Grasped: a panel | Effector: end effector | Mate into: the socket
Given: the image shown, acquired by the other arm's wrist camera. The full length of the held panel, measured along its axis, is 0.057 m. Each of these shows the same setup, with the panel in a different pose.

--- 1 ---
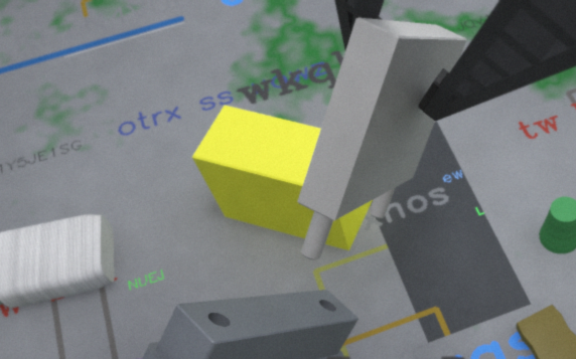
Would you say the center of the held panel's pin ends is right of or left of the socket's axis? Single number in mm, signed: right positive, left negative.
6
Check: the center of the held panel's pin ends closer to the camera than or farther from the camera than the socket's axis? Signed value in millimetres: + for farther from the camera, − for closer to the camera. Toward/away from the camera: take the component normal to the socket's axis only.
2
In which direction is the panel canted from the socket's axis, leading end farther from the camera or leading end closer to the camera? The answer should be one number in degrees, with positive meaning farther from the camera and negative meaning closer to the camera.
3
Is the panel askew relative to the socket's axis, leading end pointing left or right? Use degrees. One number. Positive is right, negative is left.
8
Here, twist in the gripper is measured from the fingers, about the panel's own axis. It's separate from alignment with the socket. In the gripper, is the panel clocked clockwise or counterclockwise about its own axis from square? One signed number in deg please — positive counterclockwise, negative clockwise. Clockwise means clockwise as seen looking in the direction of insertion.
-11
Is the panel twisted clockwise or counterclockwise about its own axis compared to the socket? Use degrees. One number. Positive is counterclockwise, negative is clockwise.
18
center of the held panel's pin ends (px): (346, 233)

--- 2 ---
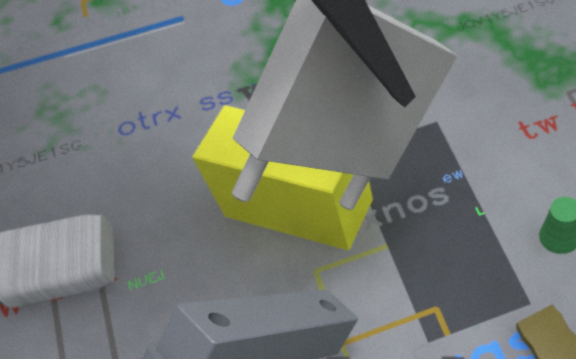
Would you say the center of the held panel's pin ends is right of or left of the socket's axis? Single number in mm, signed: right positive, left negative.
-10
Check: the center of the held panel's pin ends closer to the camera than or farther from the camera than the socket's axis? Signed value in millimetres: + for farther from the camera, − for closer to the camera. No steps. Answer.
14
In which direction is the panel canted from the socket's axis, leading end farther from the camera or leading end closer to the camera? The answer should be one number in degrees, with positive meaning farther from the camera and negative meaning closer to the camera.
0
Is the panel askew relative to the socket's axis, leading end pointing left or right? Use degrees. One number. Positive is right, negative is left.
0
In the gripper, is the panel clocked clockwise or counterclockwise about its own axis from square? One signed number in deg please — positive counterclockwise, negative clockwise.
13
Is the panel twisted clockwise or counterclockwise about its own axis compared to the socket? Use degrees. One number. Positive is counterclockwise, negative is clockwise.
-1
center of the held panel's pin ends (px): (298, 202)

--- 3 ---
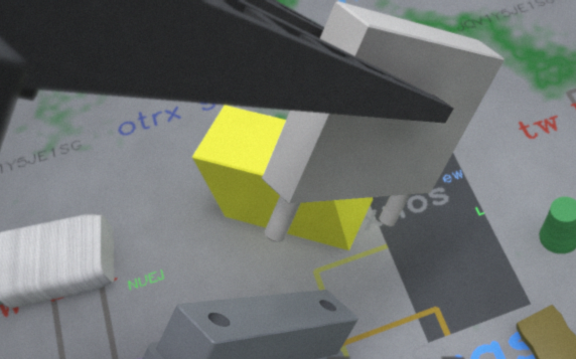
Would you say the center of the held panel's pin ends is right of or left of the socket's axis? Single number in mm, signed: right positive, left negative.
3
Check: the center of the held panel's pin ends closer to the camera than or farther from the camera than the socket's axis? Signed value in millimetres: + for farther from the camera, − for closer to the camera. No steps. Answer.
-2
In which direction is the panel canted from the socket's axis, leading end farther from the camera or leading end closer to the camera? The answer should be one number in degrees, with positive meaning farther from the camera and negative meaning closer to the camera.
7
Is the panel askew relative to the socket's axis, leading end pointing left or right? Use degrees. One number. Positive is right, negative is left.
2
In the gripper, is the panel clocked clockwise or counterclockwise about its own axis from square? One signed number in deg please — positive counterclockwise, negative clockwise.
0
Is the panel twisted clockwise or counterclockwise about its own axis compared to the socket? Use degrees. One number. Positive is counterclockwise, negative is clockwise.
0
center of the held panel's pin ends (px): (335, 229)

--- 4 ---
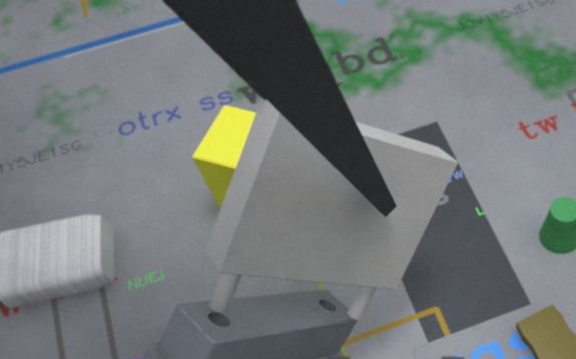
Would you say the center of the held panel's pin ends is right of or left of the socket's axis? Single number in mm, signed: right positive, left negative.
3
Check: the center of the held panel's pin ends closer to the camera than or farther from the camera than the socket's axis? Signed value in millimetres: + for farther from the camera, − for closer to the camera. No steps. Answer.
-1
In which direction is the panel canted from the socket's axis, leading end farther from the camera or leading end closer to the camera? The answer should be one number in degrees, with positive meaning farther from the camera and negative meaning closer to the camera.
0
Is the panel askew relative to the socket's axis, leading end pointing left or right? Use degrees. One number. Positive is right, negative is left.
5
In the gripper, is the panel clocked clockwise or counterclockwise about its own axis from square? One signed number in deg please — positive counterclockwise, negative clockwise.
-15
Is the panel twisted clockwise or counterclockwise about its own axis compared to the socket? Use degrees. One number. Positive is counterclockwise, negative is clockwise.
-17
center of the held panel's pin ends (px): (291, 313)

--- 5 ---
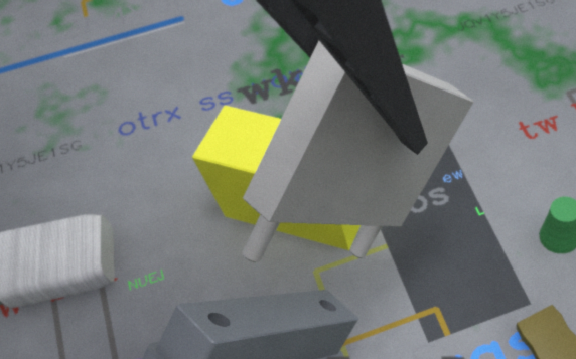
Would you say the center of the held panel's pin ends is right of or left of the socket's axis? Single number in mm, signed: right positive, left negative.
0
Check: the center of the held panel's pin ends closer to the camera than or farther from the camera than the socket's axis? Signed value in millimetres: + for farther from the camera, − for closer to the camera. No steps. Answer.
0
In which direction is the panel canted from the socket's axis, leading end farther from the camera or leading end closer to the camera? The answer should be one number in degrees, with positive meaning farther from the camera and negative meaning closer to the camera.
0
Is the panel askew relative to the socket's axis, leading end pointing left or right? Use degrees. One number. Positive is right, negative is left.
0
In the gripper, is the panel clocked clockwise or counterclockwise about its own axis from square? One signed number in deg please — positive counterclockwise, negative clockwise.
0
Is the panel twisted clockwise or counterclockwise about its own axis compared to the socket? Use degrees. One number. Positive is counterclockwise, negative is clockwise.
0
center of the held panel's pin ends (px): (308, 256)

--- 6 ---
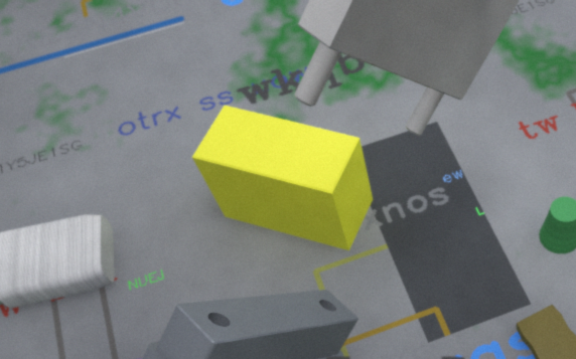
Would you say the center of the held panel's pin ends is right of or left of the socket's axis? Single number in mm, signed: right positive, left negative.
-4
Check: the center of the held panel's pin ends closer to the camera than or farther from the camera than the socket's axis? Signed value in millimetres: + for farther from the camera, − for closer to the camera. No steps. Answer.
-7
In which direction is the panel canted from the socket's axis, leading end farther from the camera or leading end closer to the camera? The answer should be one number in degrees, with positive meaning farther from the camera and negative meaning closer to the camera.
0
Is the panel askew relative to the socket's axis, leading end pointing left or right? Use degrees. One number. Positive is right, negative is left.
0
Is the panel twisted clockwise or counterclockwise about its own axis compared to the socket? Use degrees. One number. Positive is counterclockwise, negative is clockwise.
-1
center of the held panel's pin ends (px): (364, 118)

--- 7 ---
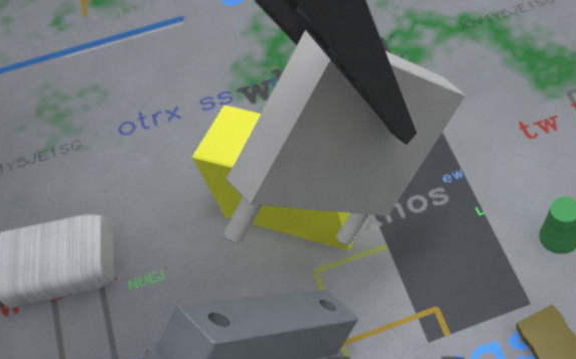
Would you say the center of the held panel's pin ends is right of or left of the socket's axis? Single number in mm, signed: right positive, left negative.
-6
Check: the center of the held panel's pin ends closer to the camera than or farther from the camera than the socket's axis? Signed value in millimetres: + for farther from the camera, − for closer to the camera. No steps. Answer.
4
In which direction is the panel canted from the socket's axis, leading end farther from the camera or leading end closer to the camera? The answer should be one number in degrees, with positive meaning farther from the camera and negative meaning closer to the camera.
2
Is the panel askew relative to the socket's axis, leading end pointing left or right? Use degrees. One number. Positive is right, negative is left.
-3
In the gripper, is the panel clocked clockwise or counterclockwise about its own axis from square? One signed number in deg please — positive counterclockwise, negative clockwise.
0
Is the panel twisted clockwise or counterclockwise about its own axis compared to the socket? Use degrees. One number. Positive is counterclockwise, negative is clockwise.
-1
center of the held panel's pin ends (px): (292, 240)

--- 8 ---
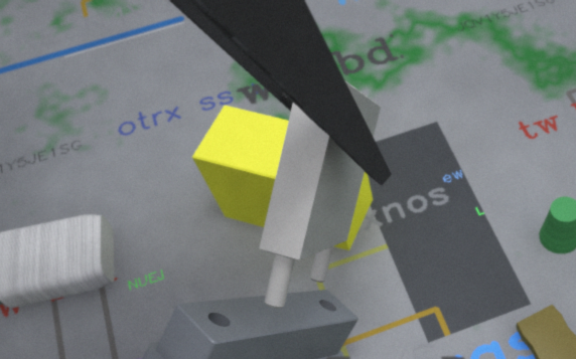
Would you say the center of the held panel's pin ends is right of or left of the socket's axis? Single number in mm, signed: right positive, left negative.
2
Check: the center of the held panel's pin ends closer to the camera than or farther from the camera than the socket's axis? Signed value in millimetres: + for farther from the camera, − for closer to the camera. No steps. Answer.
-1
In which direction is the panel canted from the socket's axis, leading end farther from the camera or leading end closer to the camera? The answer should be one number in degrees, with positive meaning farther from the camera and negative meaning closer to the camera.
-13
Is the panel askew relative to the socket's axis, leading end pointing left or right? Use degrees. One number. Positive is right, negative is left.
14
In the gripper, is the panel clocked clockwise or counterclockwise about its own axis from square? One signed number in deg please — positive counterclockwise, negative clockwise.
25
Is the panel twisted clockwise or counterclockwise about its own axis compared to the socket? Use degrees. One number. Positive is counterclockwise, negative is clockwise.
25
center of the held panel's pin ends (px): (297, 291)
